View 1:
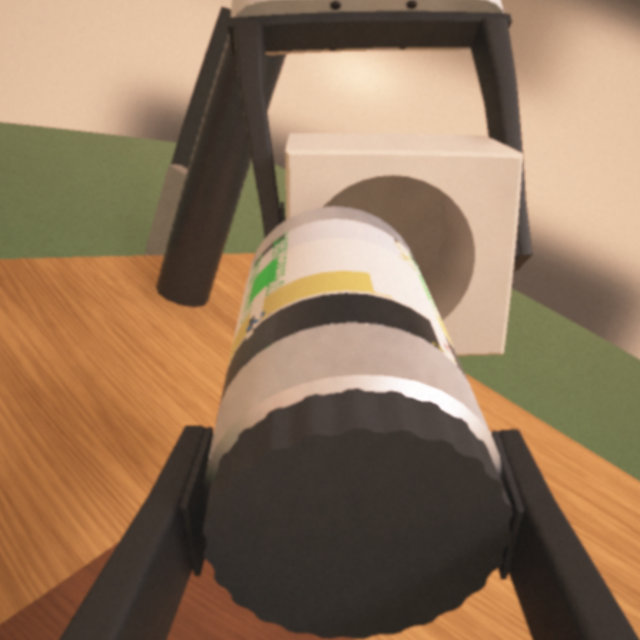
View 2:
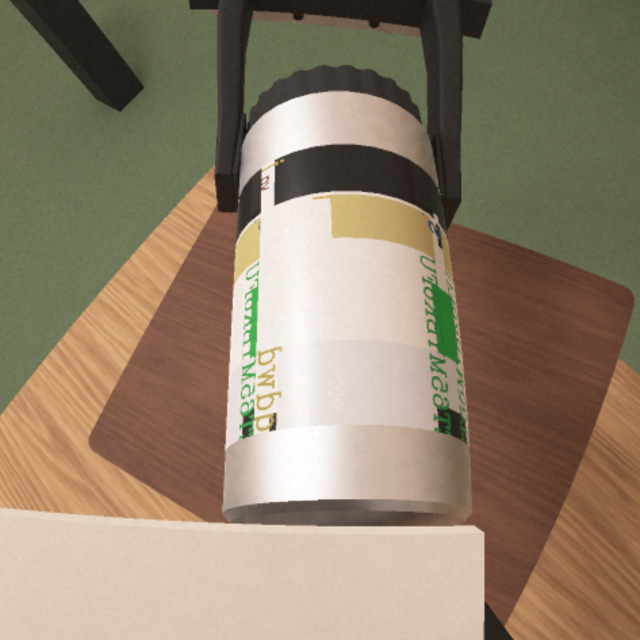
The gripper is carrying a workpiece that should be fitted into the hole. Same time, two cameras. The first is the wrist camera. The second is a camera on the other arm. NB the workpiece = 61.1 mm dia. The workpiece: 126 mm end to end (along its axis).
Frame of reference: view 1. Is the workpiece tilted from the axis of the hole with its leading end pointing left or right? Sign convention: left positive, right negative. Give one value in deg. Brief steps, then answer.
Leading end at (333, 287)
50 mm back along its center line: (339, 355)
If it were straight, that would be at (339, 349)
The difference has a component of 1.7 px left
At about 3.49 px/mm, that's 1.7 / 3.49 = 0.5 mm
Its rear end leans asin(0.5 / 50) = 1° that way, so its leading end points right
=> -1

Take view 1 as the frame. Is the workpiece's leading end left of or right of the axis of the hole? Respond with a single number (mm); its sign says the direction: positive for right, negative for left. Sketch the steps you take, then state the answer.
Leading end at (333, 287), hole at (390, 261)
Gap along the axis ≈ 3.4 mm
Pushed straight in, it lands at (332, 283)
Its miss has a component of 61.3 px left
Scale that way ≈ 2.76 px/mm
Offset = 61.3 / 2.76 = 22.2 mm
=> -22.2

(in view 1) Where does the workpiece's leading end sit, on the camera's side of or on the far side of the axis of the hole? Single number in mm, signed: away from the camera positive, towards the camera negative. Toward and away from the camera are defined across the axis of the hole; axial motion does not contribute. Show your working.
View 1: leading end at (333, 287), hole at (390, 261)
View 2: leading end at (347, 525), hole at (262, 536)
Let g be the gap along the axis, d the offset away from view 1's camera, and s the offset to the right in view 1
s ≈ -22.2 mm
In view 1 it looks 1.0 mm out along the axis: 0.34 g + 0.93 d + 0.14 s = 1.0
In view 2 it looks 3.0 mm out along the axis: 1.0 g - 0.05 d + 0.01 s = 3.0
Solving: g = 3.4 mm, d = 3.2 mm
=> +3.2

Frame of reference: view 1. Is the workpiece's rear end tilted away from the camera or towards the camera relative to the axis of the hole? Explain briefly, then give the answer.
If it were straight, the workpiece would be seen about 21° from end-on
It's seen about 23° from end-on
Its rear end leans 23 - 21 = 2° away from the camera, so its leading end points towards the camera
=> Away

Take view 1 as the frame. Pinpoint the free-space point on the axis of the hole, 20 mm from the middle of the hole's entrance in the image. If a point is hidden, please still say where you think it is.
(397, 280)

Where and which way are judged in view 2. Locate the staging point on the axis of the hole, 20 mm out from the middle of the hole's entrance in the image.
(264, 450)

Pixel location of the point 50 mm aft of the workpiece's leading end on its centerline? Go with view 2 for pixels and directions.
(345, 337)

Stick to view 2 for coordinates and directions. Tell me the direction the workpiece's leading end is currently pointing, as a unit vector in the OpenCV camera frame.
[-0.04, 0.94, -0.33]

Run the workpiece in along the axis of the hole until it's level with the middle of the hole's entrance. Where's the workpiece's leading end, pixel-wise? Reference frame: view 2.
(347, 539)
